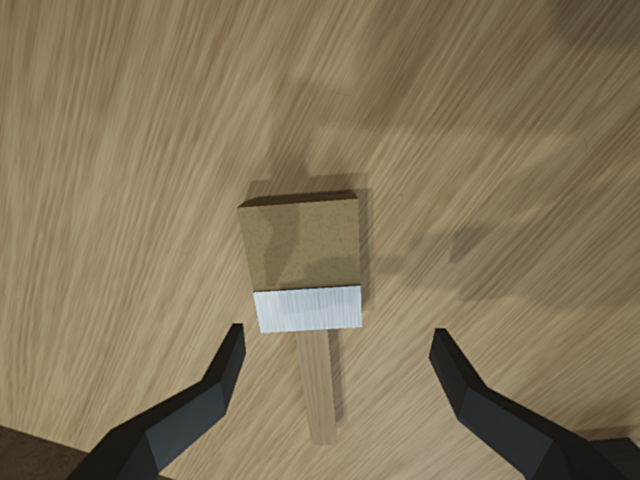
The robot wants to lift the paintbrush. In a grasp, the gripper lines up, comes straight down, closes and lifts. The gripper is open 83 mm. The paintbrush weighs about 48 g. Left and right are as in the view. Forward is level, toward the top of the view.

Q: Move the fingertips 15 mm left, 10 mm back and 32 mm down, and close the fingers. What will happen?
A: It's held firmly, and lifts cleanly.
